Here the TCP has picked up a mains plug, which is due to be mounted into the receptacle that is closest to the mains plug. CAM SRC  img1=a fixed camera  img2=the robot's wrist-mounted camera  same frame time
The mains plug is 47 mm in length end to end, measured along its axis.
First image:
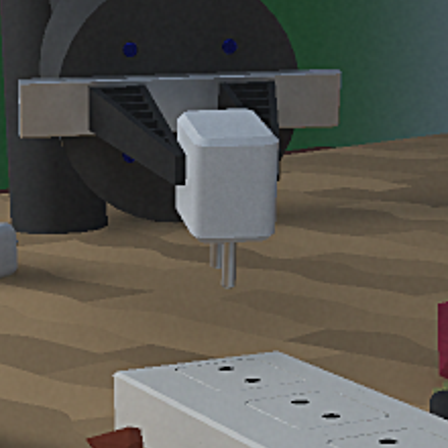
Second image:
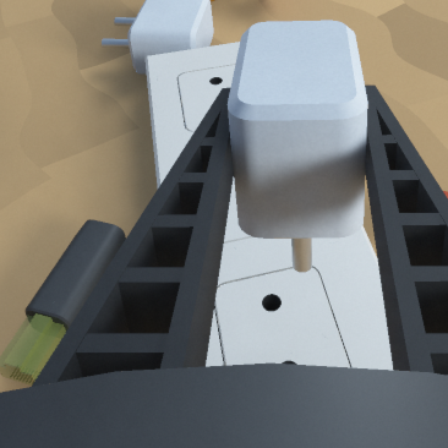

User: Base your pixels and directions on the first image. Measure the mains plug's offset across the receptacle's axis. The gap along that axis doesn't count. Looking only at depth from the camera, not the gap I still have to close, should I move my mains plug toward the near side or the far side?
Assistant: Toward the far side.
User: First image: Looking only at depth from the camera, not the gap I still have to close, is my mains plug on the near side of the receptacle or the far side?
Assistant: It's on the near side.
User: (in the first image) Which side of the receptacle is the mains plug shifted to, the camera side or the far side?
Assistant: The camera side, 6.9 mm.
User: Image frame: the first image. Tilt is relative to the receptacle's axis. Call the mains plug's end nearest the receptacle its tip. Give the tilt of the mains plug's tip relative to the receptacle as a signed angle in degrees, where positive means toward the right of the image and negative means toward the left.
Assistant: -2°
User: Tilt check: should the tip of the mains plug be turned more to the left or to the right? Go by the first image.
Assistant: right
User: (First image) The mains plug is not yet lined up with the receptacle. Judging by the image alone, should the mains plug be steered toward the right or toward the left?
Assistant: Toward the right
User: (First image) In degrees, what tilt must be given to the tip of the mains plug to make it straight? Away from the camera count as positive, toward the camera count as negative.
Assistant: -8°
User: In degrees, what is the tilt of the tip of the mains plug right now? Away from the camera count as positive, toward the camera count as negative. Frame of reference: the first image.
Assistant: +8°
